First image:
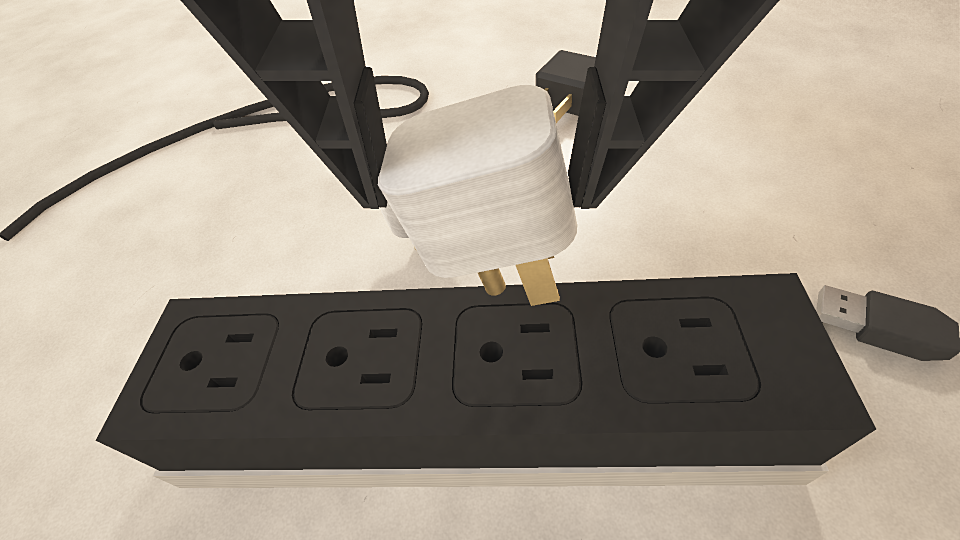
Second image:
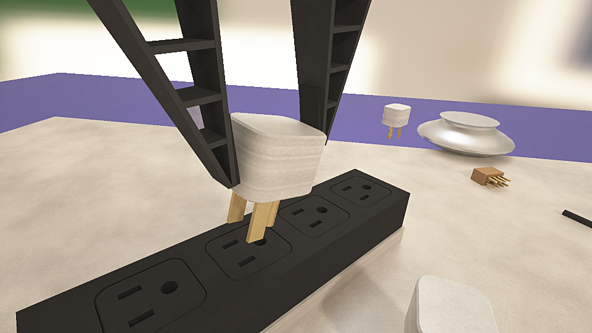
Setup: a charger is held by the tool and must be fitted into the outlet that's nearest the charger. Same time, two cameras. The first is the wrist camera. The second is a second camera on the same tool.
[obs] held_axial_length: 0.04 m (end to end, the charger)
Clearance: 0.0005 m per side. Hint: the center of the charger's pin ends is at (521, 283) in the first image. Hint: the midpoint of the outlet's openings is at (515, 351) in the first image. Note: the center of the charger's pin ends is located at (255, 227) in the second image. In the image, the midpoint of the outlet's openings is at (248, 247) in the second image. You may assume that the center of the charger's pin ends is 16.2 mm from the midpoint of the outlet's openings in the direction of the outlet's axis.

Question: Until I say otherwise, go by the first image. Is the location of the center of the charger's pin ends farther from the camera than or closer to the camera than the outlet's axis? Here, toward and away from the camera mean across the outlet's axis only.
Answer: farther
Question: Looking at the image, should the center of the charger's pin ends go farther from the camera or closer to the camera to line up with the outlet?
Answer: closer
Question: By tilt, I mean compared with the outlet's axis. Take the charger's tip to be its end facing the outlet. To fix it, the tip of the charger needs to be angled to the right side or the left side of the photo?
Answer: It needs to be angled to the left side.
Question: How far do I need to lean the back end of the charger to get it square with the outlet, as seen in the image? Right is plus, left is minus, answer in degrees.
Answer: 12°
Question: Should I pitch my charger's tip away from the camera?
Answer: Yes.
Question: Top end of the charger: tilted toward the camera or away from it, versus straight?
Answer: Away
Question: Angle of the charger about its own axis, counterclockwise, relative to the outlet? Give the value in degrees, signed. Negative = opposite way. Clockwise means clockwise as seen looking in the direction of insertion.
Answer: 1
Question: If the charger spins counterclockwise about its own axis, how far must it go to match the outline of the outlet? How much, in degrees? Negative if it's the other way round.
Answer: -1
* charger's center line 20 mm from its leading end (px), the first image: (496, 221)
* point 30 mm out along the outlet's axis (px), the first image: (509, 275)
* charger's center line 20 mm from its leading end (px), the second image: (266, 179)
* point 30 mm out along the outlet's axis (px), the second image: (247, 185)
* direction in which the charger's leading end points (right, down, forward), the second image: [-0.25, 0.91, 0.33]
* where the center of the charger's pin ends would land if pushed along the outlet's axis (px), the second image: (255, 260)
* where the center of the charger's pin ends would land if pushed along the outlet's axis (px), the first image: (522, 322)
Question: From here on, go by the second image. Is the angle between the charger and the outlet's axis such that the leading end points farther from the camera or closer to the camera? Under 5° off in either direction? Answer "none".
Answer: none
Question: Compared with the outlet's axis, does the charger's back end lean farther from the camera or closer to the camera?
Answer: farther
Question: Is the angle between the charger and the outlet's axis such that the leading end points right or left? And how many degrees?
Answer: 12° left
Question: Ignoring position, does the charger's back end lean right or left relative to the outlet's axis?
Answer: right
